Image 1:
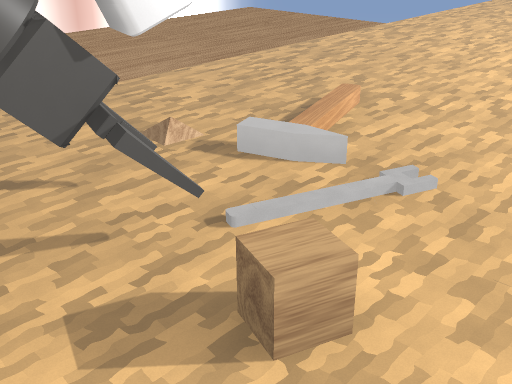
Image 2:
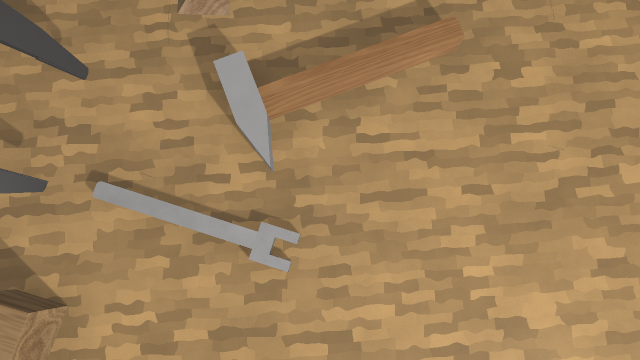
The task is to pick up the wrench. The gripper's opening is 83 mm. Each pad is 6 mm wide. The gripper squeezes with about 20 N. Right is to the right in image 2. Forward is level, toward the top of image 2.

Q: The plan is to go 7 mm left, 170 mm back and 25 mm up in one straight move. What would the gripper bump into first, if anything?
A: The block
